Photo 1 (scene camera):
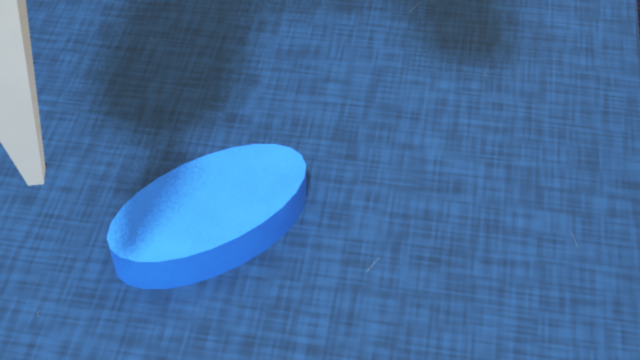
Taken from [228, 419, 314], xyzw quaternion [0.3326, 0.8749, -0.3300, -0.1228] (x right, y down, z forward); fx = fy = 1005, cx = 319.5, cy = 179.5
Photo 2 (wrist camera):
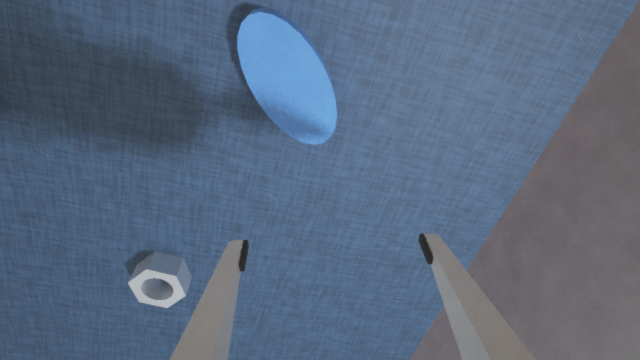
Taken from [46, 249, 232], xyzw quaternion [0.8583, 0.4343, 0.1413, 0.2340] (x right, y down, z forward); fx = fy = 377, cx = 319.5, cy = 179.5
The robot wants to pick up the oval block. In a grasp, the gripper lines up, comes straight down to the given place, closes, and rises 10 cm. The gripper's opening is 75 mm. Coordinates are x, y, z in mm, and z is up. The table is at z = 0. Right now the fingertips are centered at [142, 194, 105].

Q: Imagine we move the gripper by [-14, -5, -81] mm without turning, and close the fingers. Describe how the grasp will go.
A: The fingers miss it, and close on air.

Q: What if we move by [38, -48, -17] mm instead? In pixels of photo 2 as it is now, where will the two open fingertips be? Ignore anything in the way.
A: [232, 303] and [366, 298]

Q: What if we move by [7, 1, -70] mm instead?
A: [271, 171] and [394, 167]

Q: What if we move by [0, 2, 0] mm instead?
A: [252, 240] and [423, 234]

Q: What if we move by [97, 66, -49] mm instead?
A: [444, 235] and [564, 231]

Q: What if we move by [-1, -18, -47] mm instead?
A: [234, 200] and [368, 196]

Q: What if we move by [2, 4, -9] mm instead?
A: [261, 229] and [423, 223]

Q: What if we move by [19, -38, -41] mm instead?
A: [229, 246] and [358, 242]
